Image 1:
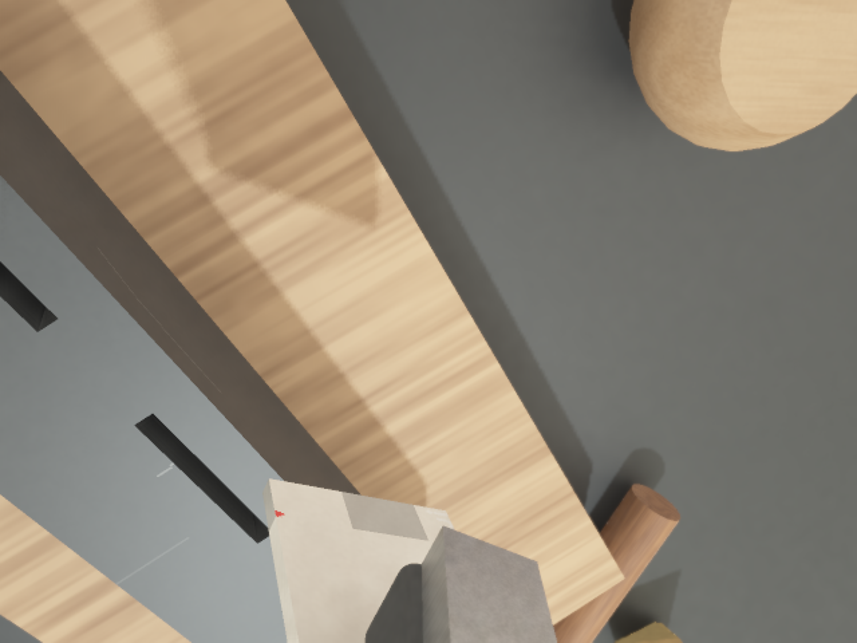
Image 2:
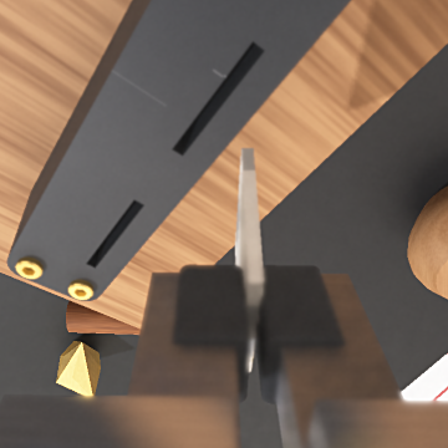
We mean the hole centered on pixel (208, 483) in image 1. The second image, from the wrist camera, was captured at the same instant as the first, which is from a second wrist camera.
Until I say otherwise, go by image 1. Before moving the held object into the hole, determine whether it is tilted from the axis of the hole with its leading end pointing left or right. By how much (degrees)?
0°
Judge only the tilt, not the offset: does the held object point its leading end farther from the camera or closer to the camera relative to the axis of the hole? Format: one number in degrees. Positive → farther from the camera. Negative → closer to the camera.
0
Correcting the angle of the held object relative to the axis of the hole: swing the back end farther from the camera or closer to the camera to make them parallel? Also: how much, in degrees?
0°
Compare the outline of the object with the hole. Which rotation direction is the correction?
Clockwise
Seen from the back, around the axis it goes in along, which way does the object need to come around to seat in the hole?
Clockwise
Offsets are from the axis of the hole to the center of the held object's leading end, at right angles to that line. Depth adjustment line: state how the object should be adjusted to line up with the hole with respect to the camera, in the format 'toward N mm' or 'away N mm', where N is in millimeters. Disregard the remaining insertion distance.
toward 3.0 mm
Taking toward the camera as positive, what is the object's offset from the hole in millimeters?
-3.0 mm
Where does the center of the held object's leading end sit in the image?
(358, 501)
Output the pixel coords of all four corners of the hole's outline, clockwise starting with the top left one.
(134, 425), (152, 413), (273, 533), (257, 543)
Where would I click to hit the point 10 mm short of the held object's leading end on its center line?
(378, 559)
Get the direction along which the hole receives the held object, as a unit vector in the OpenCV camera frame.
[-0.30, -0.44, 0.85]
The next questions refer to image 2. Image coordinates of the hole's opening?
(214, 104)
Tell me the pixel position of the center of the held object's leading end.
(243, 201)
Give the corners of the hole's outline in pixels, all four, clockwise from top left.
(252, 41), (264, 50), (182, 156), (171, 149)
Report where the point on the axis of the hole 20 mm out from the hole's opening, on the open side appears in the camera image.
(214, 173)
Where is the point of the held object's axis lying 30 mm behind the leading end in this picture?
(249, 322)
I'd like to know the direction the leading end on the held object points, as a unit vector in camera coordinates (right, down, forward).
[0.02, -0.80, 0.60]
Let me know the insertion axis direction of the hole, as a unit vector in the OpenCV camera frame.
[0.02, -0.80, 0.60]
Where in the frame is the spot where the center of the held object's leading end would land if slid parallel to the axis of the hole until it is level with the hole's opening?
(242, 180)
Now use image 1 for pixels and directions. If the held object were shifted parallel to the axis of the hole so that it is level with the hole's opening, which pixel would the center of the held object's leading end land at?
(347, 468)
